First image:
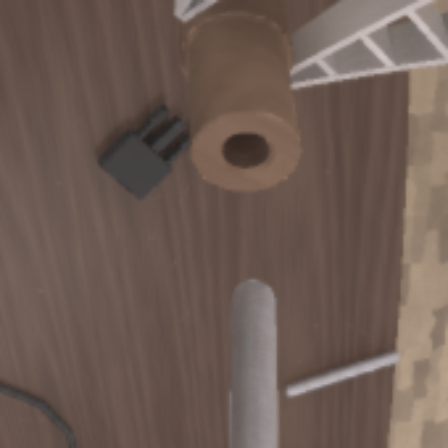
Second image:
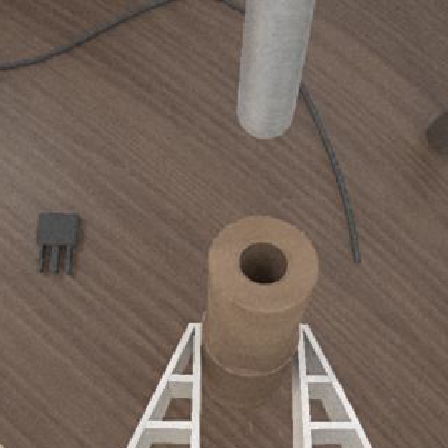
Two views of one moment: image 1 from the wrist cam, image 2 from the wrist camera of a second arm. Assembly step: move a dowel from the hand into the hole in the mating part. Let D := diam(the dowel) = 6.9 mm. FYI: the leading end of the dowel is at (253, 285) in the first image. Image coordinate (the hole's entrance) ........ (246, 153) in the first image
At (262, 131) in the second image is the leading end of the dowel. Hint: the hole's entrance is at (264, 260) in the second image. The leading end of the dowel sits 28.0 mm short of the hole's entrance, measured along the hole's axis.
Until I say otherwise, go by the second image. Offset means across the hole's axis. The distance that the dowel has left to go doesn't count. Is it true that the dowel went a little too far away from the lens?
Yes
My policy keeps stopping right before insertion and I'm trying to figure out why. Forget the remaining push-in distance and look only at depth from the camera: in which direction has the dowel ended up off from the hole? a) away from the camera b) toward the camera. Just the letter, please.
a
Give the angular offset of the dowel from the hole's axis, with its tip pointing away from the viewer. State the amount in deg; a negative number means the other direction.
-2
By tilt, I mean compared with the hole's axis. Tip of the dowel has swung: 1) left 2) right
1
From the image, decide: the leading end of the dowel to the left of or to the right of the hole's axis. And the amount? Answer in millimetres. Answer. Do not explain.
3 mm left
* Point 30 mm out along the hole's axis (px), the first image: (257, 279)
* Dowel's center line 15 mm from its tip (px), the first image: (253, 359)
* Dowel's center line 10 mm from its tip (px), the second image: (271, 70)
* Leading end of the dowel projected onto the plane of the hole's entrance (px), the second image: (248, 246)
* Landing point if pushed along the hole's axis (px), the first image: (243, 169)
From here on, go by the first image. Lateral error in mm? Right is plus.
-1 mm
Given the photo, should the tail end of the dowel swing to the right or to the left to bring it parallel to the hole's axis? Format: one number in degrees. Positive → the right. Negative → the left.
+3
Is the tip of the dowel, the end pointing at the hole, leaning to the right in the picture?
Yes
